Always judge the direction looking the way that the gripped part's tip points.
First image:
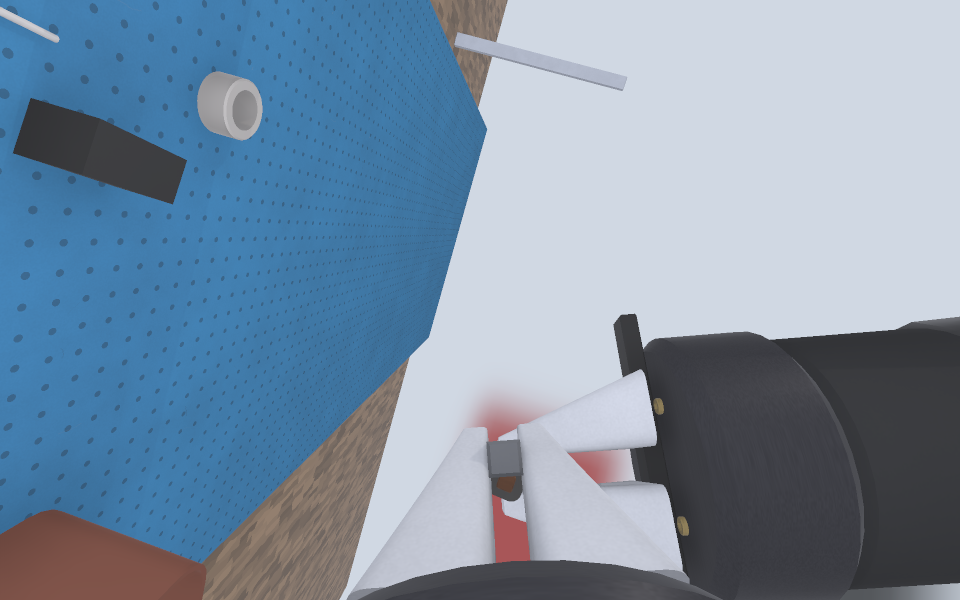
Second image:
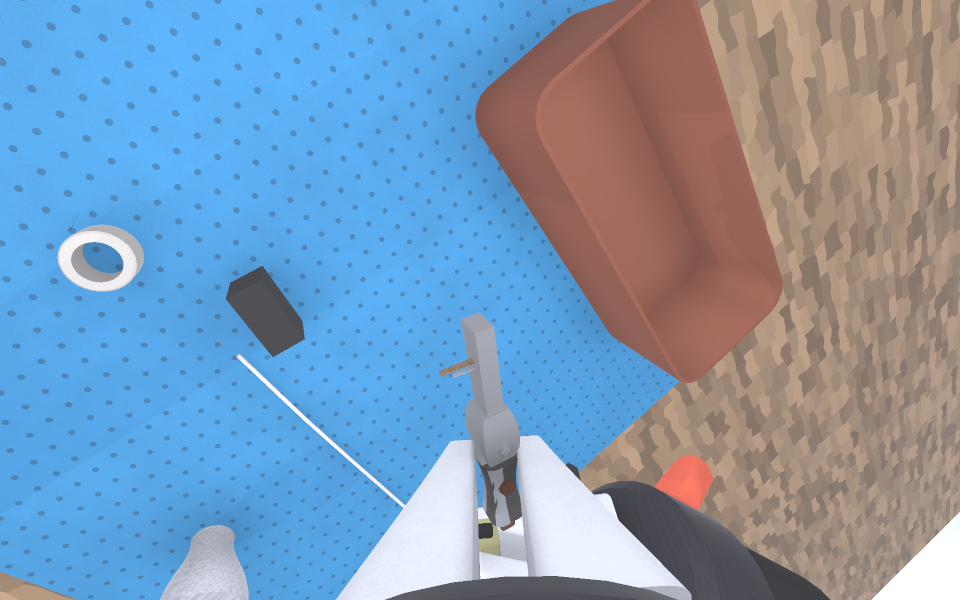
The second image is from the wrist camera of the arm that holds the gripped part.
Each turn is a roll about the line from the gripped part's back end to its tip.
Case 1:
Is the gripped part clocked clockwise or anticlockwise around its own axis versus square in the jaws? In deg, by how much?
25 deg anticlockwise
